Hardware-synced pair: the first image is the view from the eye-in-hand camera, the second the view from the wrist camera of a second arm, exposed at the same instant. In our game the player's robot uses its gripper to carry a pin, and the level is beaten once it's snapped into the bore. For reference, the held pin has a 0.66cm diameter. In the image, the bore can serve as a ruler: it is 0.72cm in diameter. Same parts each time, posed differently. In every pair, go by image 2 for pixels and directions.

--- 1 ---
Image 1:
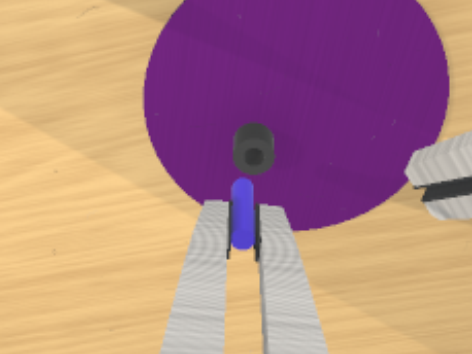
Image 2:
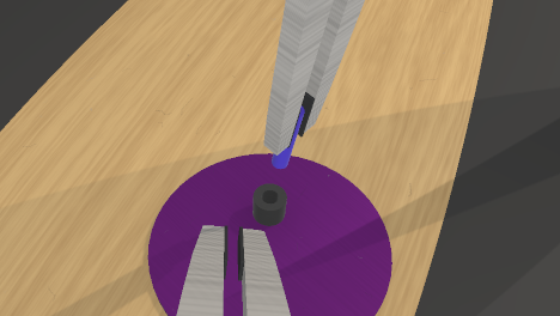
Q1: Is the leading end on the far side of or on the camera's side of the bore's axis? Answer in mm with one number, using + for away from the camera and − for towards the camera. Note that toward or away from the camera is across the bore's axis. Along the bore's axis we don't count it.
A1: 2.6

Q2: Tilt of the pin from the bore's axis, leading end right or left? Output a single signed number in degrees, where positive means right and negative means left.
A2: -7

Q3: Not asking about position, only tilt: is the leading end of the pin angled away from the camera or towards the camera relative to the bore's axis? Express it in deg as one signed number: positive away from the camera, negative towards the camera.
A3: 5

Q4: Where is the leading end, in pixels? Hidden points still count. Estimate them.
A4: (279, 162)

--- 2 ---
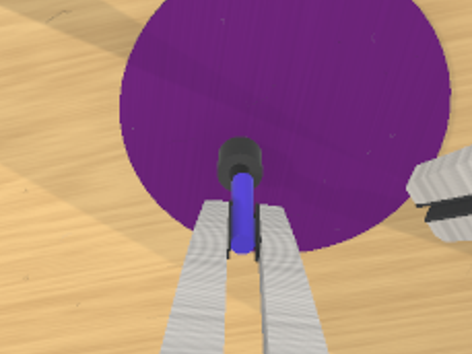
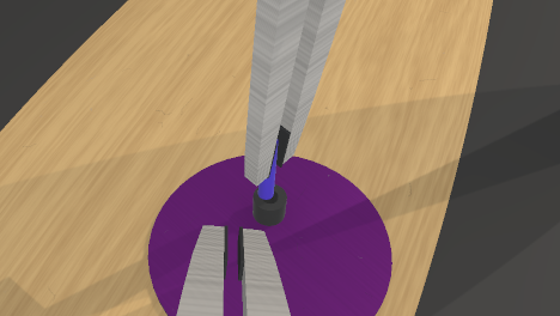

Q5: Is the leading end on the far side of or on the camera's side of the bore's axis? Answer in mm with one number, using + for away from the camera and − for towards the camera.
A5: 0.1

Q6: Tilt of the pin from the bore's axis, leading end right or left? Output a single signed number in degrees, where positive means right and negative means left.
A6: 0

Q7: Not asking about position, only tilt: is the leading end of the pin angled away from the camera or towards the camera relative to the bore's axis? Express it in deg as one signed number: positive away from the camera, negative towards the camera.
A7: 0

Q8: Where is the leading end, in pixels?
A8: (265, 193)

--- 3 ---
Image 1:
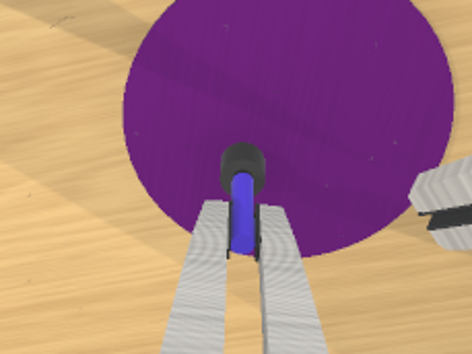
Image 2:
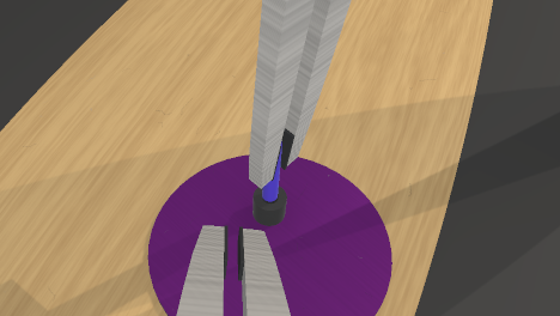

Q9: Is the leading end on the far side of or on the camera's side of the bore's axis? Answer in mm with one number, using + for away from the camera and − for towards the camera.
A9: 0.0

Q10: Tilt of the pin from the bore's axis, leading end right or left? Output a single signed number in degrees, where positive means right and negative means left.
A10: 0

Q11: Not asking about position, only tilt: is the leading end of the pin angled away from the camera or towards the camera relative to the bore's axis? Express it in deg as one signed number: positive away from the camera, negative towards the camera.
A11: 0

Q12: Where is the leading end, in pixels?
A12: (269, 195)

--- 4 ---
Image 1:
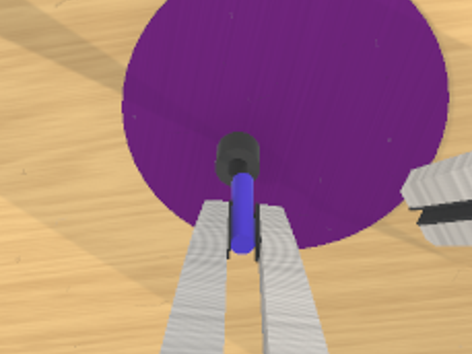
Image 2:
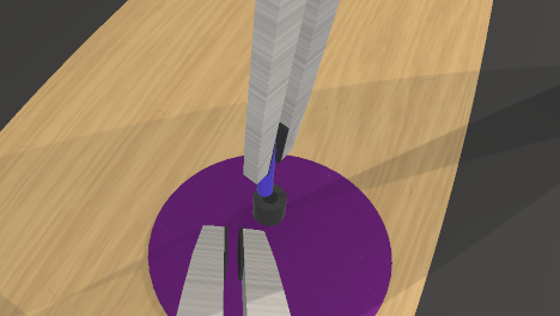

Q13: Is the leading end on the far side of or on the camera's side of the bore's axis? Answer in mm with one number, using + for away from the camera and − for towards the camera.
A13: -0.7

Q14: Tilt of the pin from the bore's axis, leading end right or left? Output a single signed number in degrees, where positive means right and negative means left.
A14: 0

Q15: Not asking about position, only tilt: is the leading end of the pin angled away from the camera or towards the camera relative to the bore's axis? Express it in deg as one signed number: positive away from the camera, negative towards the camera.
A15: 1

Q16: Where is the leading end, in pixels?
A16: (264, 190)

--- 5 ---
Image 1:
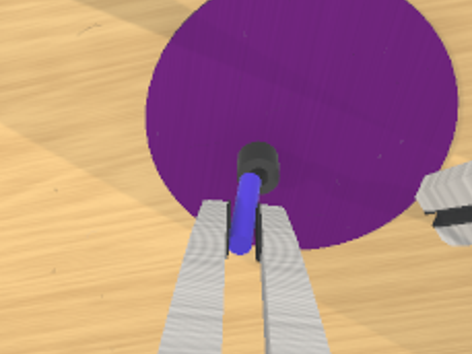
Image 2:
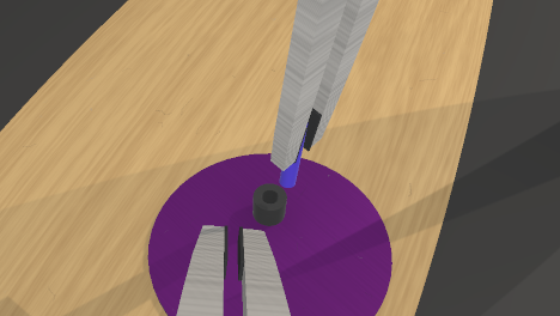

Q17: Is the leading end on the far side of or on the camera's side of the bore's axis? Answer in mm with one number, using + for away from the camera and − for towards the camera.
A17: -0.6

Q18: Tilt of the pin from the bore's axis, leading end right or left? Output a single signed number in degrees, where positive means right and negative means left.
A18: -3

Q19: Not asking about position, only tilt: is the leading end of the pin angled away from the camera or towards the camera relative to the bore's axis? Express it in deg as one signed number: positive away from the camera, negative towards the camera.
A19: -4

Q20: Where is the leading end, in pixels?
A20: (287, 181)

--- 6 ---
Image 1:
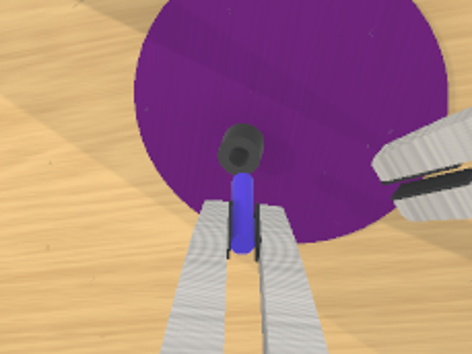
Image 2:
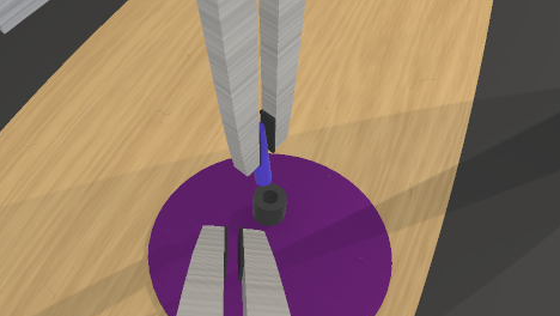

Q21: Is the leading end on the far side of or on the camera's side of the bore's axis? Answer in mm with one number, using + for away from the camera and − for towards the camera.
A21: -1.9

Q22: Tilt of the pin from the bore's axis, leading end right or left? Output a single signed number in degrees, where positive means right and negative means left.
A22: 7

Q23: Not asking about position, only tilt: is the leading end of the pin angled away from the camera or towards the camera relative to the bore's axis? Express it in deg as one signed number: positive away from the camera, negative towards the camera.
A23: 5

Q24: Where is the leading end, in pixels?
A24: (263, 179)
